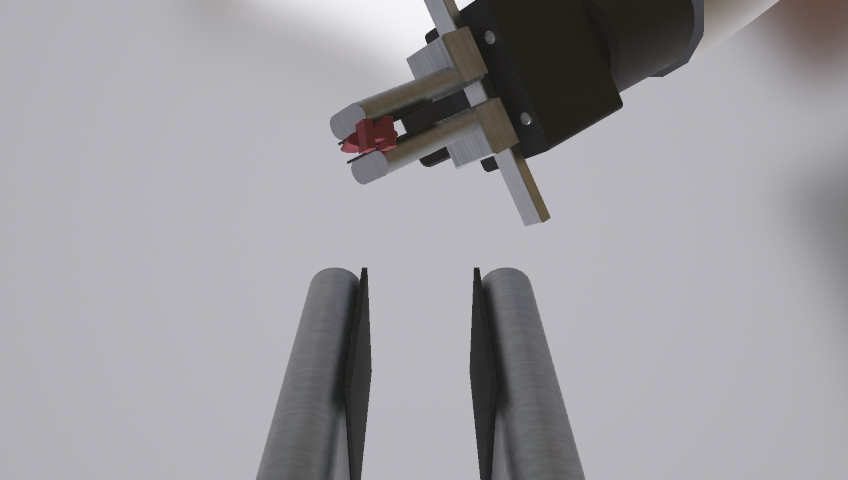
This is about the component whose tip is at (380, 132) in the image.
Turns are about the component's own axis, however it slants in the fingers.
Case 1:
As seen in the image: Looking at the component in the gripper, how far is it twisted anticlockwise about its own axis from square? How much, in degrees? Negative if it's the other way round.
-18
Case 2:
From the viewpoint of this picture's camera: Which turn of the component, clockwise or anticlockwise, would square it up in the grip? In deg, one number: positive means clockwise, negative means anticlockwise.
-18
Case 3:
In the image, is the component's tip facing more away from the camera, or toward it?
Toward
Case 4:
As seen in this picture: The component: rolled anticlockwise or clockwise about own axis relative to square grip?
Clockwise
